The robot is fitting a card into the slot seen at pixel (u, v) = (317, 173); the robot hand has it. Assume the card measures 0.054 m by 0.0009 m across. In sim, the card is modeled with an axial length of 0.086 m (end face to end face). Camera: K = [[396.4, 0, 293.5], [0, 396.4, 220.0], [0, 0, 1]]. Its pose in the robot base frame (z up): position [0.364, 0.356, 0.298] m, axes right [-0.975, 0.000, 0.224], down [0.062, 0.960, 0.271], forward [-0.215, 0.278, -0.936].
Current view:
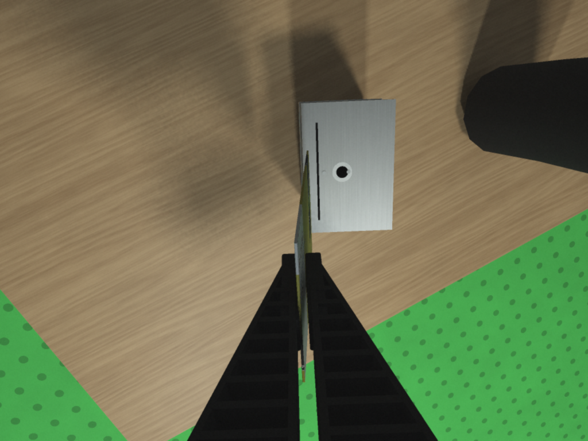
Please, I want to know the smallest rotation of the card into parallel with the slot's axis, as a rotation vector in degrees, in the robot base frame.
[10, -4, -2]

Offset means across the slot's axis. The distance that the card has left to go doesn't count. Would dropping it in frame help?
No

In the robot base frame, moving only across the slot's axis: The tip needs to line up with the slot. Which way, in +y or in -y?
-y

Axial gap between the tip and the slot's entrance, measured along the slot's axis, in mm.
Unclear from nearly end-on: roughly 7 to 30 mm. A side view would settle it.
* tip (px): (309, 203)
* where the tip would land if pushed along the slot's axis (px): (307, 191)

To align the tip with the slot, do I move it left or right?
right

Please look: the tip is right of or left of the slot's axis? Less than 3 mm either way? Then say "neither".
left

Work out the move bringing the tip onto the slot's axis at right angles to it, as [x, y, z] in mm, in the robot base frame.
[-5.2, -10.4, 1.3]

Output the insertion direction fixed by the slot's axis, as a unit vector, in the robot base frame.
[-0.23, -0.01, -0.97]

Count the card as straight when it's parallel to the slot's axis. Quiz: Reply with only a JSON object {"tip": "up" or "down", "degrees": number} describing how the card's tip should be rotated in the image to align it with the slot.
{"tip": "down", "degrees": 10.2}

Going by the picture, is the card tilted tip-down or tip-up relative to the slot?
tip-up
